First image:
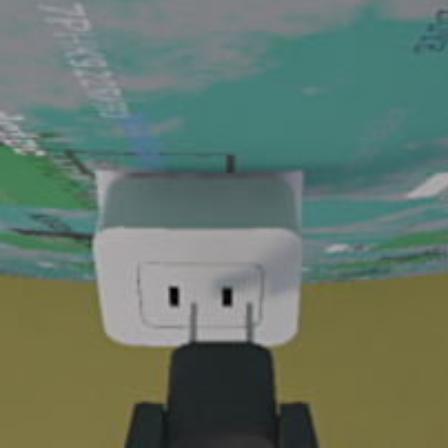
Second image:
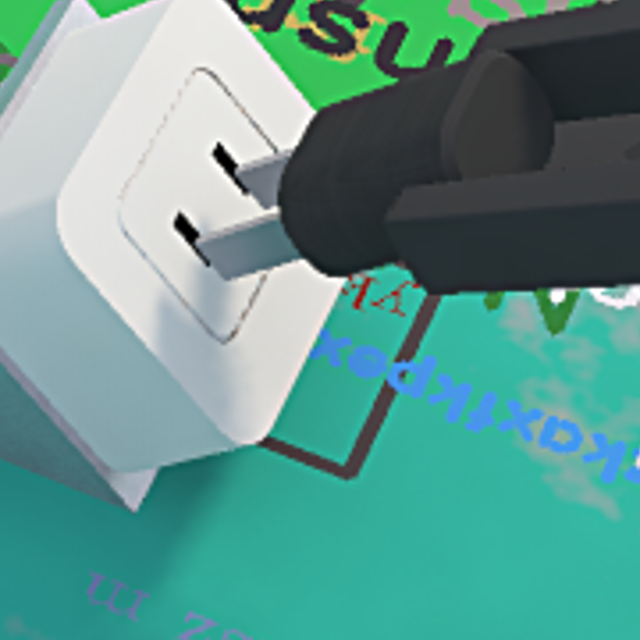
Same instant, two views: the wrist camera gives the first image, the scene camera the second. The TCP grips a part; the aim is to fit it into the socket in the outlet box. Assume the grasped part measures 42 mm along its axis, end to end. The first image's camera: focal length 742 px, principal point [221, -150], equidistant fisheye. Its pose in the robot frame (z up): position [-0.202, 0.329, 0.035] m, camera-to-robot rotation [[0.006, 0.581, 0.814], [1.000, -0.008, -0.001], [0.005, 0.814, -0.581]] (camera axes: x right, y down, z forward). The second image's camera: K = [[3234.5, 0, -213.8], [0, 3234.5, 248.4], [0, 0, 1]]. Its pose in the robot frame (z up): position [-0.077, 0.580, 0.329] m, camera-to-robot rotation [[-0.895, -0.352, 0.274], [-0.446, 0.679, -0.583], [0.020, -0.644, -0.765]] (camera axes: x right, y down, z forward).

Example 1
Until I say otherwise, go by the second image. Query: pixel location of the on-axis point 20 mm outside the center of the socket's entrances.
[337, 163]

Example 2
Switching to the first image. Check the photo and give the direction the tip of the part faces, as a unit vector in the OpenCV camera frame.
[0.00, -0.19, 0.98]

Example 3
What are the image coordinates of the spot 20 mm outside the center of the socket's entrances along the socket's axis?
[198, 357]

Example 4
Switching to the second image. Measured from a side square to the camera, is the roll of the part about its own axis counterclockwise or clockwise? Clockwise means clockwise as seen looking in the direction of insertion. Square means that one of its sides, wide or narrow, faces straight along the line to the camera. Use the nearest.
counterclockwise

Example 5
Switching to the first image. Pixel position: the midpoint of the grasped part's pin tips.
[221, 310]

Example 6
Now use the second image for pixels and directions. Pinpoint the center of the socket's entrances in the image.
[213, 203]

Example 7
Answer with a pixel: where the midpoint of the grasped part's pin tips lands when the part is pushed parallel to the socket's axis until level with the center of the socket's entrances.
[199, 233]

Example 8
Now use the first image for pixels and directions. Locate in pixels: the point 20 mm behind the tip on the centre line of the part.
[221, 373]

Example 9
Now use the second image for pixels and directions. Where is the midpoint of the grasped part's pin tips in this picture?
[229, 223]

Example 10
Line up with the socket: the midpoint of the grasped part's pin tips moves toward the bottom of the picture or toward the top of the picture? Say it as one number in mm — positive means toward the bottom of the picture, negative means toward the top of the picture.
-3

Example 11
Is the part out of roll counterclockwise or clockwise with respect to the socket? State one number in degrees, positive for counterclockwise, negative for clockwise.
0

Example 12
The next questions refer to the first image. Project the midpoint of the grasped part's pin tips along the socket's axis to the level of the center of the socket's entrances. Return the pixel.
[221, 296]

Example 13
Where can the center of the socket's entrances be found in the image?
[200, 297]

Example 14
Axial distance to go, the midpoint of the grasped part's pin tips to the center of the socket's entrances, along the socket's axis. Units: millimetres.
5 mm

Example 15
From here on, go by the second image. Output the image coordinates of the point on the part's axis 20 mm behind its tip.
[356, 184]

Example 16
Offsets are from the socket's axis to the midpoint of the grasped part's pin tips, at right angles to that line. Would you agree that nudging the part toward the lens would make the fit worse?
Yes
